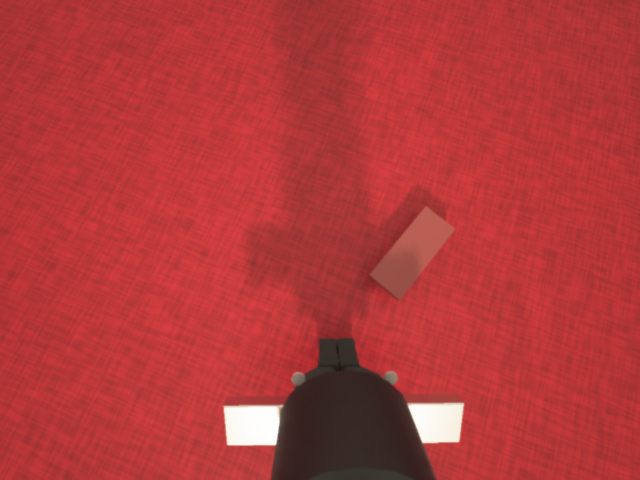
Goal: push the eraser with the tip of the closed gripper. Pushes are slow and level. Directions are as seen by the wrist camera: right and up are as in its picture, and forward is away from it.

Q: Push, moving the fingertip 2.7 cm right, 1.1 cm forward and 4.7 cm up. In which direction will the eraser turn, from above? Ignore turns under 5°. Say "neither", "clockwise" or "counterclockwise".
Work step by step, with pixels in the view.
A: The push goes from (336, 352) to (383, 261).
In the view, it goes mostly up.
The center of mass is at (410, 253).
The push's line passes left of the center of mass.
Pushing up, left of the center of mass, turns it clockwise.
Answer: clockwise
